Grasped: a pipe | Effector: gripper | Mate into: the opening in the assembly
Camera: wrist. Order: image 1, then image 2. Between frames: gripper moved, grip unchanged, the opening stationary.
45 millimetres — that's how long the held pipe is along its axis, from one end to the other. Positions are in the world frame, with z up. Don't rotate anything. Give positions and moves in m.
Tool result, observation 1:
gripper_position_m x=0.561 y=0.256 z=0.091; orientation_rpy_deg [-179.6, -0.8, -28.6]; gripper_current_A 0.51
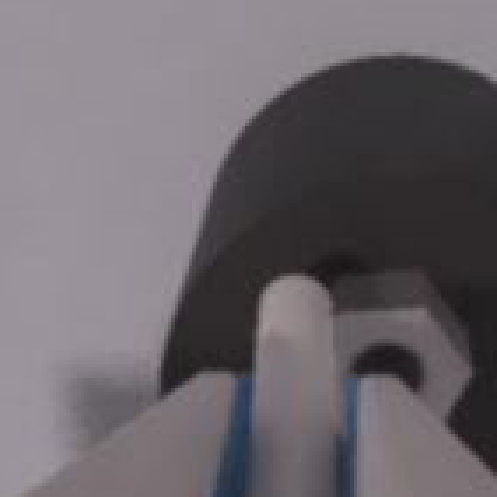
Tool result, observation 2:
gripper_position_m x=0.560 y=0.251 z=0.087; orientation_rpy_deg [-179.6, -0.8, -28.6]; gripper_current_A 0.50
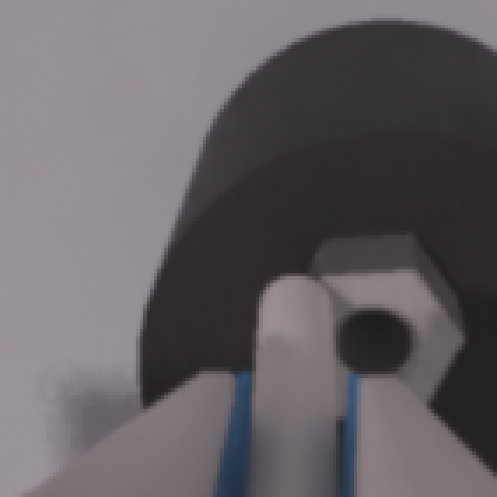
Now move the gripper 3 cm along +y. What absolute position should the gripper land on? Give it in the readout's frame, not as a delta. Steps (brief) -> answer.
Now at x=0.560 y=0.251 z=0.087
Move by x=0.000 y=0.030 z=0.000
x: 0.560 + 0.000 = 0.560
y: 0.251 + 0.030 = 0.281
z: 0.087 + 0.000 = 0.087
Answer: x=0.560 y=0.281 z=0.087
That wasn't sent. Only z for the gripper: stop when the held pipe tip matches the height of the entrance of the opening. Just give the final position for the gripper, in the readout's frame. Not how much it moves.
x=0.560 y=0.251 z=0.085
